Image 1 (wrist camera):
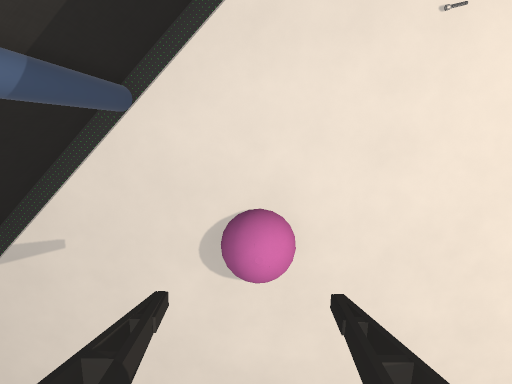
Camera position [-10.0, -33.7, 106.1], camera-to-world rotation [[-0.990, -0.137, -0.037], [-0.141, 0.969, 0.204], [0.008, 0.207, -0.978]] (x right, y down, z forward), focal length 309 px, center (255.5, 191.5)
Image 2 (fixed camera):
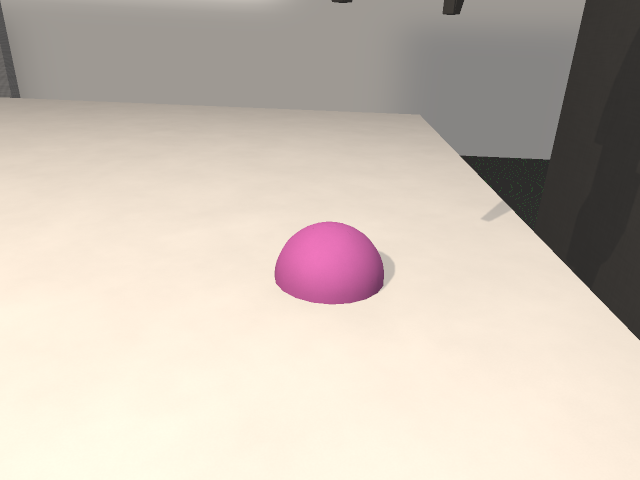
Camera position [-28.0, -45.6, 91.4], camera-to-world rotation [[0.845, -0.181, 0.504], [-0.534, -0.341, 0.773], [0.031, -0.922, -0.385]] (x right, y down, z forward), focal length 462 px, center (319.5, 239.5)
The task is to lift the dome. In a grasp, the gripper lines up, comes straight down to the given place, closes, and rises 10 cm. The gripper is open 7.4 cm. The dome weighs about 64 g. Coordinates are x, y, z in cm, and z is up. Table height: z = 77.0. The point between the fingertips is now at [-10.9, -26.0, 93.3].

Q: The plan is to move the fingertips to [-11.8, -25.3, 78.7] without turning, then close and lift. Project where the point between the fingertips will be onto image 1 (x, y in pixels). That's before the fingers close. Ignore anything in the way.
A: [259, 221]

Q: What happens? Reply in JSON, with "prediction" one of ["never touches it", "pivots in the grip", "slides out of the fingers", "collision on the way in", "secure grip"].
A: {"prediction": "slides out of the fingers"}

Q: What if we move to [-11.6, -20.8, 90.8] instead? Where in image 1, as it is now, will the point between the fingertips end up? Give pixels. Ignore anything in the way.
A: [249, 359]

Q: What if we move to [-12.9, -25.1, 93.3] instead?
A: [289, 324]

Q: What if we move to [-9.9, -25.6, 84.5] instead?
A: [237, 238]

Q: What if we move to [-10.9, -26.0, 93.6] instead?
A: [249, 304]

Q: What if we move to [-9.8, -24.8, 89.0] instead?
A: [229, 276]

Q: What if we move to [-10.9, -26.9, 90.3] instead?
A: [253, 256]
